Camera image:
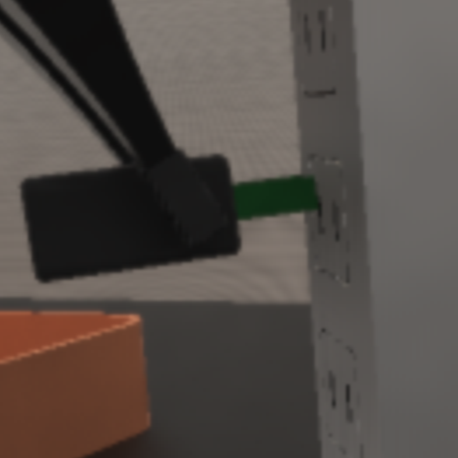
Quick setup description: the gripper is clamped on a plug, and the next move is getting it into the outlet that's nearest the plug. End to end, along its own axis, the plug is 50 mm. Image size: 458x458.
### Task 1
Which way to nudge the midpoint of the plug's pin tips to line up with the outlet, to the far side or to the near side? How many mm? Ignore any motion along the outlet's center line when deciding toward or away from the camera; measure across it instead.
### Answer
Can't tell exactly from this view: probably between 9.0 mm to the near side and 4.0 mm to the far side. A closer look or another angle would help.
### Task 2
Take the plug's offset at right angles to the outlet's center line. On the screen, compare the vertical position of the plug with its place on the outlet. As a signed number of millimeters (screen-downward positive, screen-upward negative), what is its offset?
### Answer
-5.2 mm
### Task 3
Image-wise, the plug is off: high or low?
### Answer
High
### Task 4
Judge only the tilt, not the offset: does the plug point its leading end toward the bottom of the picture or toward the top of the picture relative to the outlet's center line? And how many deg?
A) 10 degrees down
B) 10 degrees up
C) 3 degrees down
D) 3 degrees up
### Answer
D
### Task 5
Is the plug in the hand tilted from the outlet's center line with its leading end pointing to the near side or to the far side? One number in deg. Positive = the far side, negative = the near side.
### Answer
-2
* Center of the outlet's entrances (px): (327, 218)
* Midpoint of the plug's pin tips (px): (310, 191)
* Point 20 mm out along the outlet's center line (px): (218, 227)
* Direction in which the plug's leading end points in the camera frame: [0.94, -0.15, 0.30]
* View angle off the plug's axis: 81 degrees
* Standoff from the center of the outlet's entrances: 2.1 mm
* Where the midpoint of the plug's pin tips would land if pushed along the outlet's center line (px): (321, 190)
